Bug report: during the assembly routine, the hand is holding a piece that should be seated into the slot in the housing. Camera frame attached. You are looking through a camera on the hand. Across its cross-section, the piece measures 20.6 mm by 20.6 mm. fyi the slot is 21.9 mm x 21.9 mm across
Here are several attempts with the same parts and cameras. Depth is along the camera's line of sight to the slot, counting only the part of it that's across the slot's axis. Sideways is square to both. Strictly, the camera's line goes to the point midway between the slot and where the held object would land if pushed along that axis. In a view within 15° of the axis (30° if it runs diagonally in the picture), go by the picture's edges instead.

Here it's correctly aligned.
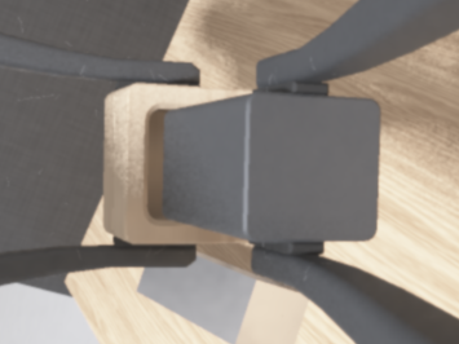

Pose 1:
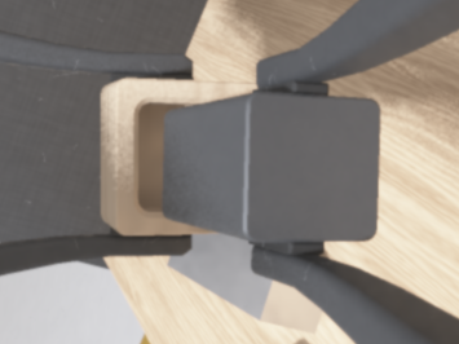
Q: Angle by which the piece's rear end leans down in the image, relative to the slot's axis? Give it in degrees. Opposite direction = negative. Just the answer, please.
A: -1.8
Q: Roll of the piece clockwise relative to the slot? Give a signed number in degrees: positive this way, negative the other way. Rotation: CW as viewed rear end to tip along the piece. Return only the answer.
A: 1.4
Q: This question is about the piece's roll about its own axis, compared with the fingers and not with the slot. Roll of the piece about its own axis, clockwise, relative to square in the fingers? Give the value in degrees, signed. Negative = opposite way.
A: 0.0
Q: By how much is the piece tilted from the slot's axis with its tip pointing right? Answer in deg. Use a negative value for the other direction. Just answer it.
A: -3.0
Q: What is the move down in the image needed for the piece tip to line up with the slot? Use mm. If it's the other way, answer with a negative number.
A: -1.2
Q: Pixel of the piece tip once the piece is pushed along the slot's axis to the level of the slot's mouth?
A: (201, 163)

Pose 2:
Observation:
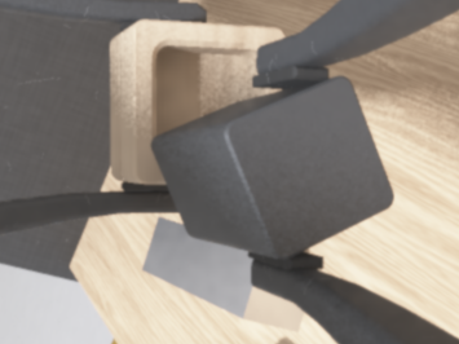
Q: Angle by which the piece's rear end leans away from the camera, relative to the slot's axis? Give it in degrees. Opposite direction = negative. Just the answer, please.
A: -0.6
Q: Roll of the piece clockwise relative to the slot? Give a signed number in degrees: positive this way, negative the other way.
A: -23.0
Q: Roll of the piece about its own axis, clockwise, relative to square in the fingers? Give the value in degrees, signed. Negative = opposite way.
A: -24.5
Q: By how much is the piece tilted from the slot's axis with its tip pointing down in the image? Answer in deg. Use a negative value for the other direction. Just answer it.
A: 1.2
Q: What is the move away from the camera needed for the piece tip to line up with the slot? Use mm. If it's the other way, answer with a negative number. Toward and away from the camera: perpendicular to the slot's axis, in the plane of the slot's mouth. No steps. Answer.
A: 1.6
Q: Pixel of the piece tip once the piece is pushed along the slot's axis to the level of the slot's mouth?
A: (210, 168)

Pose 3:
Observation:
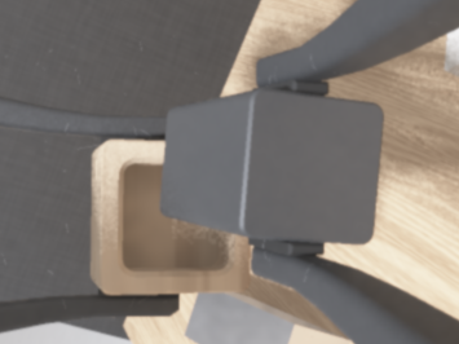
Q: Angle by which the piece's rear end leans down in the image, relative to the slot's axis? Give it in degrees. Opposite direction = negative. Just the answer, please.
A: 2.8
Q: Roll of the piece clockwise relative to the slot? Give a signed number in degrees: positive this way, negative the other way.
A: 3.7
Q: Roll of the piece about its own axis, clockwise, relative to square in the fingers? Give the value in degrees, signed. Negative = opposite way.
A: 3.7
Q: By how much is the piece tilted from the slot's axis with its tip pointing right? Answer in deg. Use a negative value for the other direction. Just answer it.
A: -5.1
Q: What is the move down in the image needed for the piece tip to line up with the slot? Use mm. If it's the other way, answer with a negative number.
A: 9.9
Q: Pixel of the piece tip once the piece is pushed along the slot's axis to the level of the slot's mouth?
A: (200, 169)

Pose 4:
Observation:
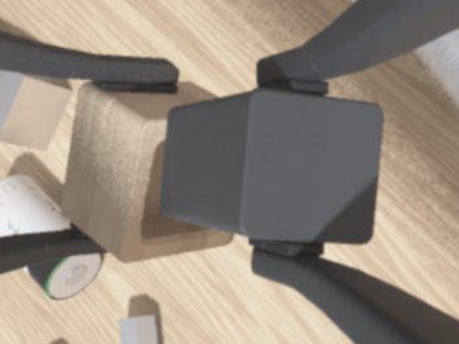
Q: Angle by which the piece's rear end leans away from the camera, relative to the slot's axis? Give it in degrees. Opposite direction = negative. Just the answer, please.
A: -31.8
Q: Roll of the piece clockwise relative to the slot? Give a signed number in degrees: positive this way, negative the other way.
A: 4.5
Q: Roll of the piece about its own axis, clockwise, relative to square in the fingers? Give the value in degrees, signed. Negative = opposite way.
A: 3.8
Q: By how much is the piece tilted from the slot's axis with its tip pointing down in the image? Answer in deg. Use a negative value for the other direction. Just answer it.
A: 7.7
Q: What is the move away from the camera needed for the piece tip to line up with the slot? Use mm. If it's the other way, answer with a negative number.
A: 10.4
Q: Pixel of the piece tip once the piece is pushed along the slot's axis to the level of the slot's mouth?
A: (178, 143)

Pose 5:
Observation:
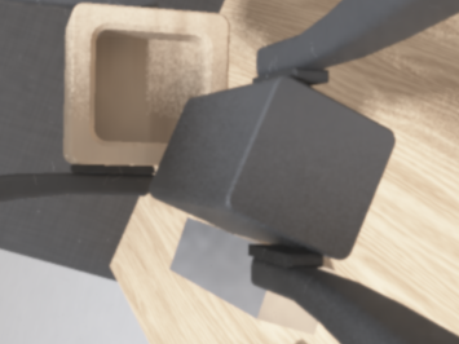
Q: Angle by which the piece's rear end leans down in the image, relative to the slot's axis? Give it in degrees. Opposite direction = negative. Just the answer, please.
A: 0.3
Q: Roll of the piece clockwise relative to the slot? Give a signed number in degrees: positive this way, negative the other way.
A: 22.7
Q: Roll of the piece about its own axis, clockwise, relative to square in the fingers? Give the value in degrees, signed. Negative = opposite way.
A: 22.7
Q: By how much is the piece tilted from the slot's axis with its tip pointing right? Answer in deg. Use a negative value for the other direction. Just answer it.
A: -4.6
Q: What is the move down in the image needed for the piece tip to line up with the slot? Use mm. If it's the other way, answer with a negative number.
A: -15.6
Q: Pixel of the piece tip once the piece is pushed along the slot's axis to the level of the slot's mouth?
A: (204, 166)

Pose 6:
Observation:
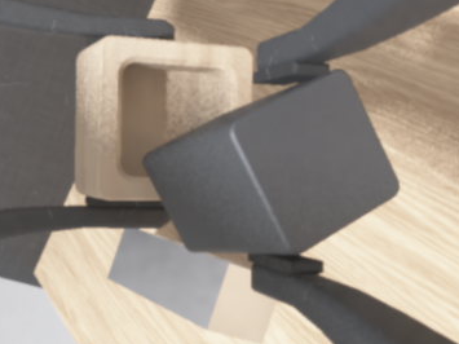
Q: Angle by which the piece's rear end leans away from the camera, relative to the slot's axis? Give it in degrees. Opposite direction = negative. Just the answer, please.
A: 0.6
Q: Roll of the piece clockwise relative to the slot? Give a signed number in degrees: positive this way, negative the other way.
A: -28.0
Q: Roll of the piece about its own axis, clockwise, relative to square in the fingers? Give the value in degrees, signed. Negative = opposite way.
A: -28.0
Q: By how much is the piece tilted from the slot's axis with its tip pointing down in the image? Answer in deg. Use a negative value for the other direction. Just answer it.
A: 5.3
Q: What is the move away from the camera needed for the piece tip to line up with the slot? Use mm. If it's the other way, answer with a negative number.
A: -3.7
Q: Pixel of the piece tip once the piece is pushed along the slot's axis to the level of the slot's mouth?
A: (198, 180)

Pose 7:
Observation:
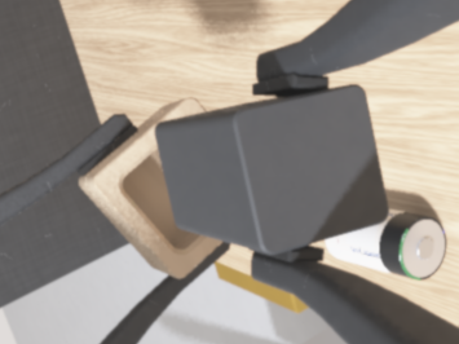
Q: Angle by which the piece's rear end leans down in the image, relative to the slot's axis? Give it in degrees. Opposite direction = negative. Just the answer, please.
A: 1.4
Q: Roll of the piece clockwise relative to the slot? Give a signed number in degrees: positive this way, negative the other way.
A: 27.4
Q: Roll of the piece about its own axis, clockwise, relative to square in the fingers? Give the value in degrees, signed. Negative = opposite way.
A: -14.6
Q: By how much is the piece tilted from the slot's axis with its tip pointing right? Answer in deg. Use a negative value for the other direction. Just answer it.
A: -0.7
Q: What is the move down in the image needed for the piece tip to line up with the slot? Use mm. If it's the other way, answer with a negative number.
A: 4.4
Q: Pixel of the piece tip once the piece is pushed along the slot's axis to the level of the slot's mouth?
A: (170, 168)
